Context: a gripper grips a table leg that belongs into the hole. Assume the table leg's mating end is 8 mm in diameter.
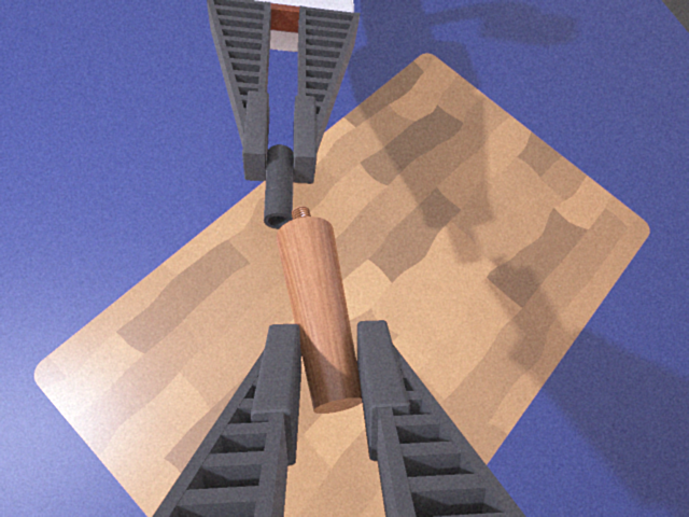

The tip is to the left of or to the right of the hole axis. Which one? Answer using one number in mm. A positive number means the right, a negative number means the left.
9.6
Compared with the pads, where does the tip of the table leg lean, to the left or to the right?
left
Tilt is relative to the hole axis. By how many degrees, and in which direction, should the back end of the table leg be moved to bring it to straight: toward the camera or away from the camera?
4°, away from the camera
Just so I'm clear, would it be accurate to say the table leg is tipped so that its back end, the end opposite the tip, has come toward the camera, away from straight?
Yes
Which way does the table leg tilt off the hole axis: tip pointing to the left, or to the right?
left
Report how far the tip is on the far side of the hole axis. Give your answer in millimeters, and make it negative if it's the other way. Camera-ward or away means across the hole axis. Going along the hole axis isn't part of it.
-9.0
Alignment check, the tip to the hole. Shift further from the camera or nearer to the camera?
further
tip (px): (300, 211)
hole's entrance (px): (278, 221)
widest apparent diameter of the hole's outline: 20 px
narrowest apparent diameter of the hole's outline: 11 px
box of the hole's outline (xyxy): [268, 215, 288, 226]
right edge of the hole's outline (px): (288, 221)
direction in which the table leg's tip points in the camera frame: [-0.21, -0.83, 0.52]
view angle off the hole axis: 56°
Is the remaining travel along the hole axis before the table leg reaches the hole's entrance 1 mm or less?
yes
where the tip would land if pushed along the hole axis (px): (300, 210)
